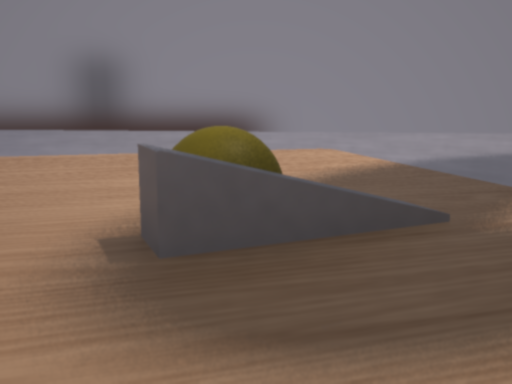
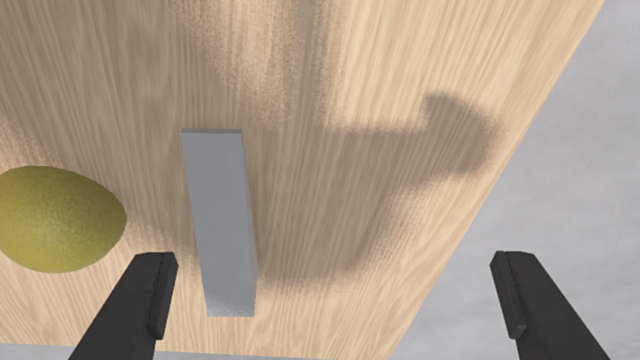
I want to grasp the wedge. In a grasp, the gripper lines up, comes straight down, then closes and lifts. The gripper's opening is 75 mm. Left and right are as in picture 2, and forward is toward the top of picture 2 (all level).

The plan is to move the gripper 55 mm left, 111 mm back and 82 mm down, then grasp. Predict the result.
It's held firmly, and lifts cleanly.

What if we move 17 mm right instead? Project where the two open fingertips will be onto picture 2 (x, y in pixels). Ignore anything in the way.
(247, 256) and (561, 255)

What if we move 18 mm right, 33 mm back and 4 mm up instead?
(262, 333) and (528, 332)
